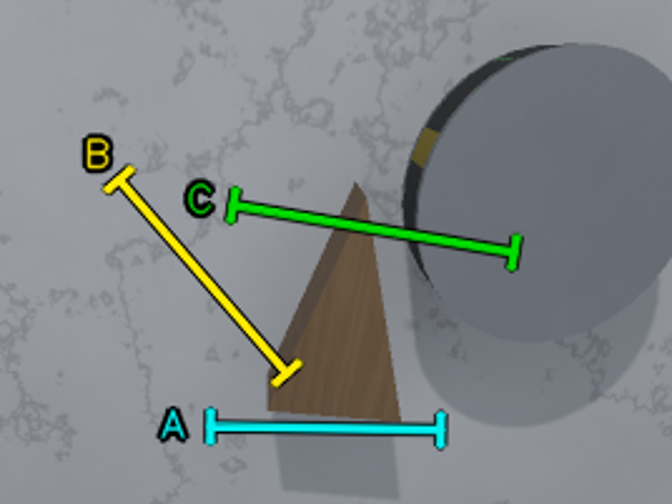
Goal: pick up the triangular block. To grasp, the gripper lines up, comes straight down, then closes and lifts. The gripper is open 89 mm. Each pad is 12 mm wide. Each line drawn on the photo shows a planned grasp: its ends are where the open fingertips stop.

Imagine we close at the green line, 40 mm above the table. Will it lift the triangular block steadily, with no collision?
No
